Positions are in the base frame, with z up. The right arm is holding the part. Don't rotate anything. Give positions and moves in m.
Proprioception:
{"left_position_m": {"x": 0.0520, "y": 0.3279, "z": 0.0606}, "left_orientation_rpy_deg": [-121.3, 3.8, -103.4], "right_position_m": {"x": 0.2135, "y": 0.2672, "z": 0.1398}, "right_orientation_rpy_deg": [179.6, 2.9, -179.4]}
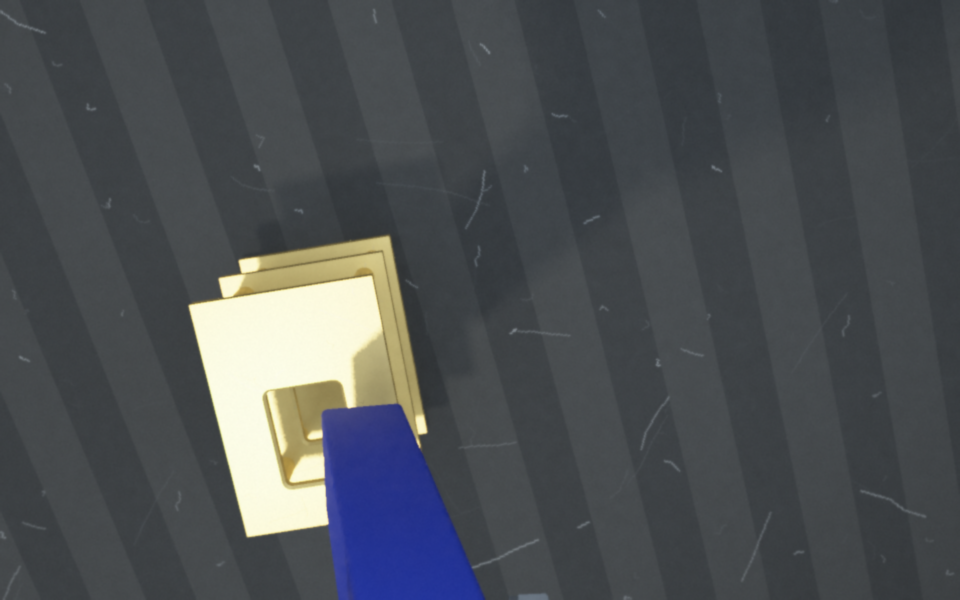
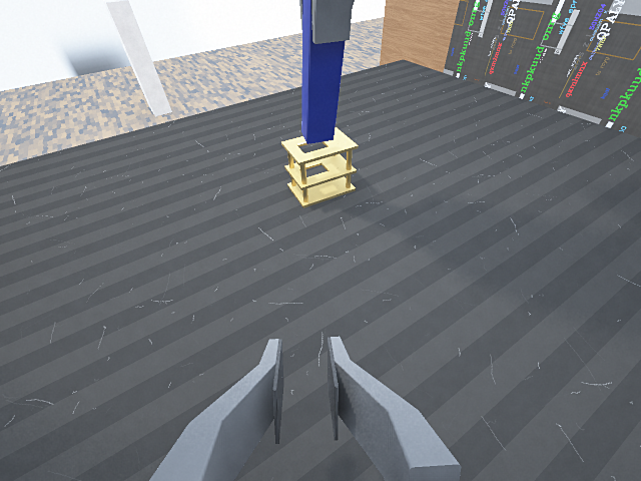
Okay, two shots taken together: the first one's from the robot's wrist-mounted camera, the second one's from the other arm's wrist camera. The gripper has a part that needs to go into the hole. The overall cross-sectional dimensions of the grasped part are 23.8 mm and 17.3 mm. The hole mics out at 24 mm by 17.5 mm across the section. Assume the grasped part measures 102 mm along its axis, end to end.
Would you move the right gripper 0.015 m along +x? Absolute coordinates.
{"x": 0.2285, "y": 0.2672, "z": 0.1398}
